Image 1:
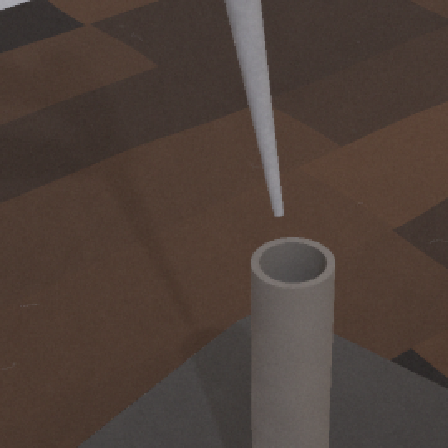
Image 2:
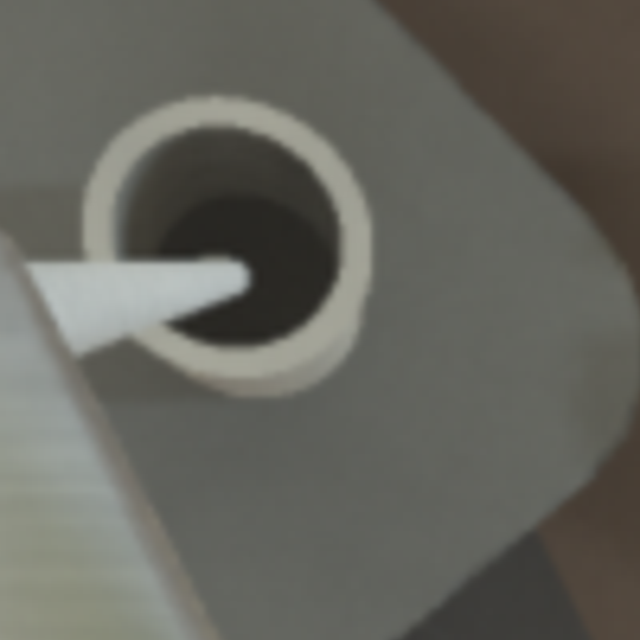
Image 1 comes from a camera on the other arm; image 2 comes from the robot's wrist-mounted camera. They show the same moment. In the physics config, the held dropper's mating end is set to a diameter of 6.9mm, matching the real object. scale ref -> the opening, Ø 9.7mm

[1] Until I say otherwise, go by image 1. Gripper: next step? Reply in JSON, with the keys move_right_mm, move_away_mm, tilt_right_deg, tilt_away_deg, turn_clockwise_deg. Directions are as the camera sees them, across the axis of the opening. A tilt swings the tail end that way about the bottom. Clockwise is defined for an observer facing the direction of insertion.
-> {"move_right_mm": 2.0, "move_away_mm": 0.7, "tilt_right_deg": 10, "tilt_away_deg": -15, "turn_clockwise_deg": 0}
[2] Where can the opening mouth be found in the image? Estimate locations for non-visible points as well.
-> [292, 262]
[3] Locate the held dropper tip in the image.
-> [279, 214]
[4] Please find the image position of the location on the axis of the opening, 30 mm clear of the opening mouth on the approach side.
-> [295, 76]
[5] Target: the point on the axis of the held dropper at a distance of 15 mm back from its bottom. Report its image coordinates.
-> [261, 110]
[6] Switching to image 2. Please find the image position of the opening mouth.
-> [225, 236]
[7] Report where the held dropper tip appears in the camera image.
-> [231, 277]
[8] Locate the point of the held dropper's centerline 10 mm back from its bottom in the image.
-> [151, 292]
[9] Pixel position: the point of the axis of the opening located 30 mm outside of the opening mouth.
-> [207, 194]
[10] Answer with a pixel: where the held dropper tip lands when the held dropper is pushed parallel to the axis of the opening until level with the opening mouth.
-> [235, 285]
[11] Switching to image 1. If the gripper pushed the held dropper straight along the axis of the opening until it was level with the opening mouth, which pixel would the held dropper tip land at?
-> [278, 265]
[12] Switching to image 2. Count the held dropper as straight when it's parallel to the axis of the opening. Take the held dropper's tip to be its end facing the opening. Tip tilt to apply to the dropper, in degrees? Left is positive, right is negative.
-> +17°
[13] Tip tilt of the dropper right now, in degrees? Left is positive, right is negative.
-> -17°
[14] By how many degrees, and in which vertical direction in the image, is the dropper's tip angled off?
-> 5° up
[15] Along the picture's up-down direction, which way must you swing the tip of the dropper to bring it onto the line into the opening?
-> Downward
